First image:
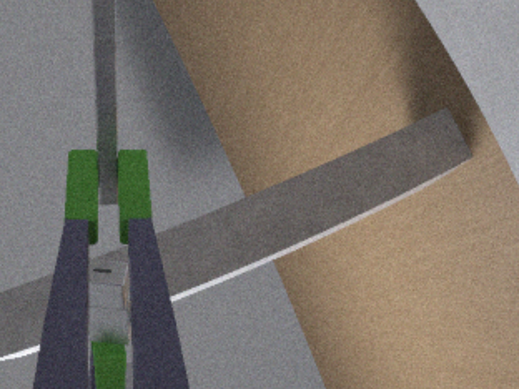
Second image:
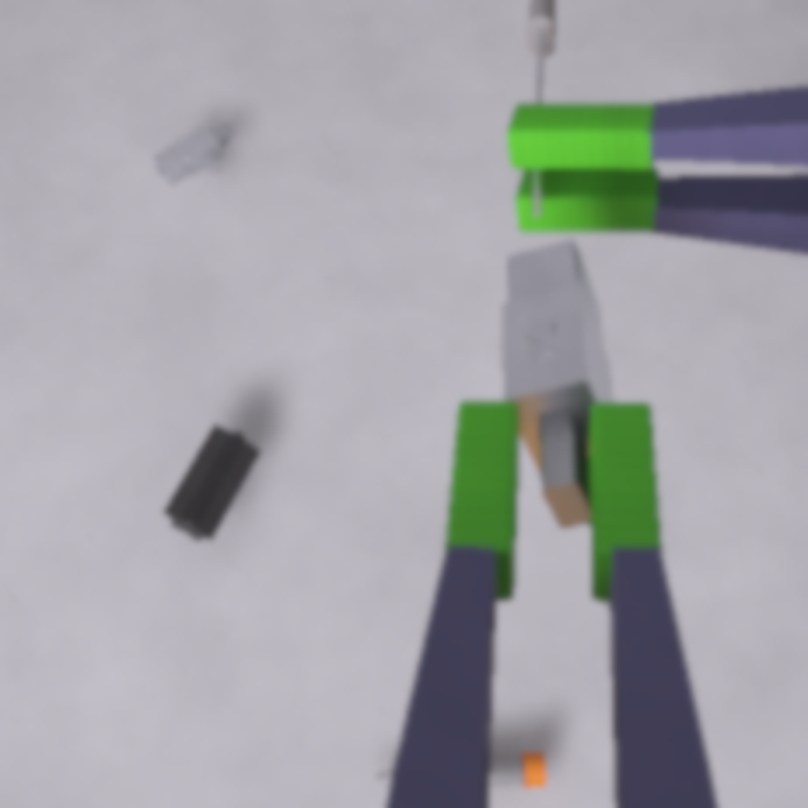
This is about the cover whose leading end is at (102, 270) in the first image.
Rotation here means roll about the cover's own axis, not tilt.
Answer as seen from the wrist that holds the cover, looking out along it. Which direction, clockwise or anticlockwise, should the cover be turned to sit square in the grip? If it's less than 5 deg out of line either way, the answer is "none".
clockwise
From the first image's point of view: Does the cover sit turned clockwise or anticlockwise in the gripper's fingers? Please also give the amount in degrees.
clockwise, 17.4 deg
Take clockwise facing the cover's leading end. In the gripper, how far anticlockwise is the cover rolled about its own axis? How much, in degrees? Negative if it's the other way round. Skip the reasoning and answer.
-17.4
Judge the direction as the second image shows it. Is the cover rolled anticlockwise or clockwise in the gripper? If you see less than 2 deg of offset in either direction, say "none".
anticlockwise
